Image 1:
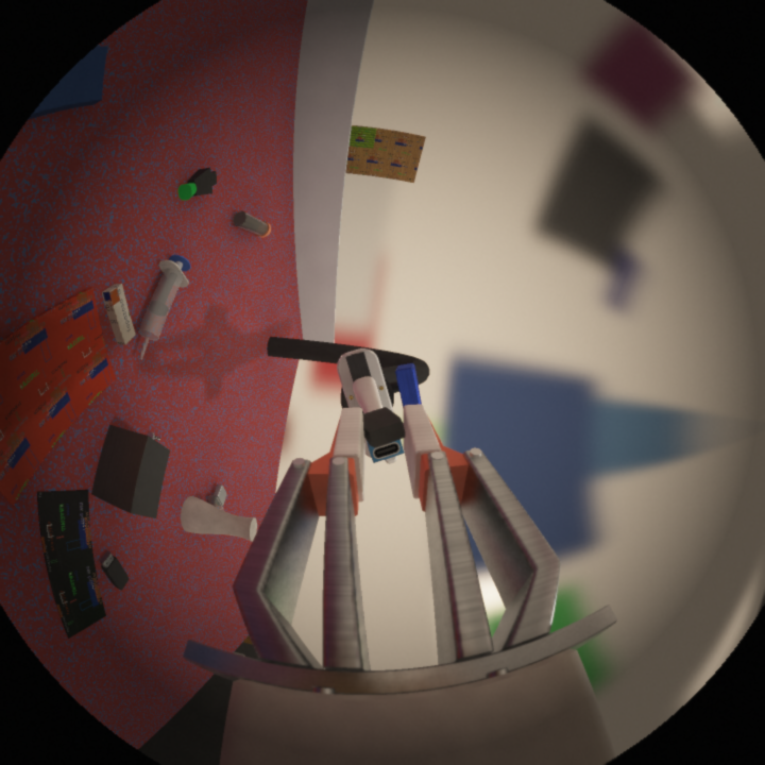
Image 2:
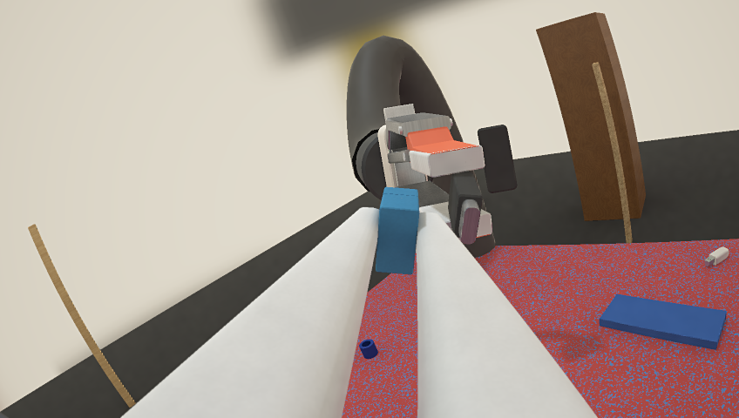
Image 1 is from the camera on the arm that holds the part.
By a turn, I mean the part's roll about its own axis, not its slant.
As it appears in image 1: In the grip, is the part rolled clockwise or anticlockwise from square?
anticlockwise

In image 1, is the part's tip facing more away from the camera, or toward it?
away
